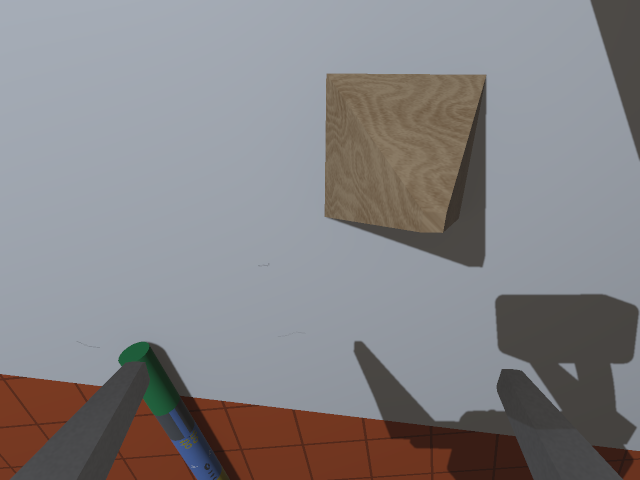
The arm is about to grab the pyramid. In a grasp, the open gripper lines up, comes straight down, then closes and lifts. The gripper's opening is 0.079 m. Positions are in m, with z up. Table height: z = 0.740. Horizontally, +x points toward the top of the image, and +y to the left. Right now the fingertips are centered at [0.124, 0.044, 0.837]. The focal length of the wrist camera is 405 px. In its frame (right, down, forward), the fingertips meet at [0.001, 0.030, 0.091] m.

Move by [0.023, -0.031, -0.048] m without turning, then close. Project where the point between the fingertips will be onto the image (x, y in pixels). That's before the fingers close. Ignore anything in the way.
[428, 197]

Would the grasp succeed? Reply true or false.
true

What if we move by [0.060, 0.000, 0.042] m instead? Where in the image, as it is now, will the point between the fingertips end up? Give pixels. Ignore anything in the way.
[316, 211]

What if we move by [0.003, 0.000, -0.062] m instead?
[324, 231]
